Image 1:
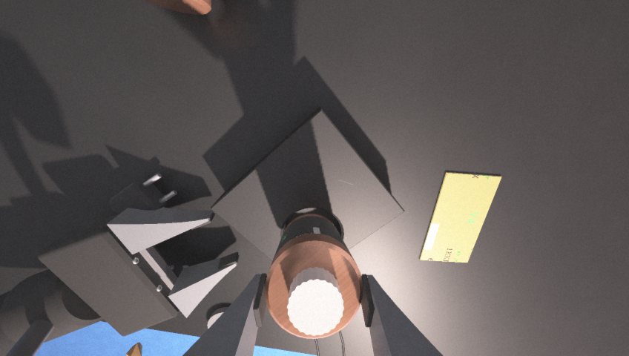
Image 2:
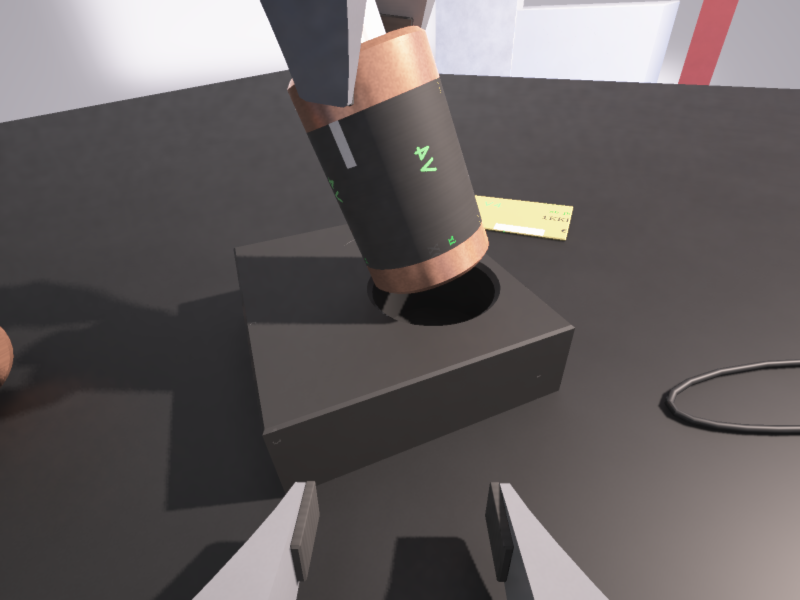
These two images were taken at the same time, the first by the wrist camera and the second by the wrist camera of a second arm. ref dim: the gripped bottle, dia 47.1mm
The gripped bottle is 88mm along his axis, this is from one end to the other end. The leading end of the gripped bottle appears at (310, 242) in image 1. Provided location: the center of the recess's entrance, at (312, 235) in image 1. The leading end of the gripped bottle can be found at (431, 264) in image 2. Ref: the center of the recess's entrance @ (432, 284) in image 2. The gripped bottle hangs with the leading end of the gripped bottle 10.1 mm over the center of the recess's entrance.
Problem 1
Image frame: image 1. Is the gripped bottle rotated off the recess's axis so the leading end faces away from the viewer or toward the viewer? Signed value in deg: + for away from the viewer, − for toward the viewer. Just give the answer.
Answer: +20.0
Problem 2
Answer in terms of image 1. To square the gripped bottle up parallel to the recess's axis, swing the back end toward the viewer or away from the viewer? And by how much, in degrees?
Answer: 20.0° away
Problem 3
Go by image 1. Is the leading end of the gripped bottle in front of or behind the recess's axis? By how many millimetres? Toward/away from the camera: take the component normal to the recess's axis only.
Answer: 0.3 mm in front
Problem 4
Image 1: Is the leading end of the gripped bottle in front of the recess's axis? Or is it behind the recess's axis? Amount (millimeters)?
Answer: 0.3 mm in front
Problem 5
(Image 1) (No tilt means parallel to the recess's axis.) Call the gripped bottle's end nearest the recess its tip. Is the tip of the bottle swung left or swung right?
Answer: It's swung left.
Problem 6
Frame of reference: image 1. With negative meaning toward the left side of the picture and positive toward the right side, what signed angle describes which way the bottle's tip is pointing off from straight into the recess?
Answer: -1.7°
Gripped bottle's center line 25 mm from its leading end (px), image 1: (311, 253)
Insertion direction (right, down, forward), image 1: [-0.01, -0.35, 0.94]
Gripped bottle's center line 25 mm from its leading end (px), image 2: (409, 205)
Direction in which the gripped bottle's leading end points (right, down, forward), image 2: [0.35, 0.83, 0.43]
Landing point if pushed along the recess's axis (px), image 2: (431, 285)
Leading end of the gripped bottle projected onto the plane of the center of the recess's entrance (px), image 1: (310, 234)
